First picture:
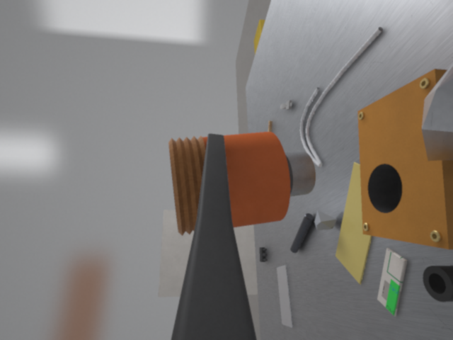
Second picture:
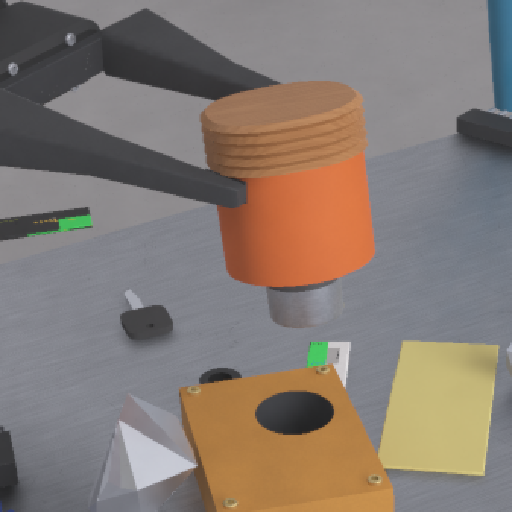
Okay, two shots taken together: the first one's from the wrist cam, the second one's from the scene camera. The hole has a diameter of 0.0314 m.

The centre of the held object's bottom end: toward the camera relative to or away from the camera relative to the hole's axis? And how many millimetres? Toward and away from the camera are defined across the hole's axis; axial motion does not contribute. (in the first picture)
6.3 mm away
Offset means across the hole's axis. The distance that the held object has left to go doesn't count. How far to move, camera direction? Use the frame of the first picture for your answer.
6.3 mm toward the camera.
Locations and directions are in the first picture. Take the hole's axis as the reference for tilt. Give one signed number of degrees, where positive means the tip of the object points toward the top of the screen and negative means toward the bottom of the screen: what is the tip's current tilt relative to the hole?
8
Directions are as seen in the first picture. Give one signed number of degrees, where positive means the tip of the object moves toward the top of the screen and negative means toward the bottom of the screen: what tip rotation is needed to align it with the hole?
-8
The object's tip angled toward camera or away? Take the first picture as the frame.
away
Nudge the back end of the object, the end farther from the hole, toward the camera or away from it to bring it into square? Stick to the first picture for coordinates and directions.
Away from it
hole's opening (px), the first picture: [383, 188]
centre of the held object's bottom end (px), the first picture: [305, 172]
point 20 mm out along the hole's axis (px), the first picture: [354, 187]
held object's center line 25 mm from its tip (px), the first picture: [267, 176]
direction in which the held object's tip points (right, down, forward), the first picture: [0.98, -0.11, 0.18]
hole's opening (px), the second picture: [294, 412]
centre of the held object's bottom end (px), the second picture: [307, 313]
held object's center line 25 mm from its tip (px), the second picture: [299, 252]
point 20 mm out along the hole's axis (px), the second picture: [291, 369]
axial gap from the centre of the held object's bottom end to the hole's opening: 49.8 mm
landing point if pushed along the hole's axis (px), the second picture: [313, 422]
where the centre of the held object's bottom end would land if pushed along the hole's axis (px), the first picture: [377, 174]
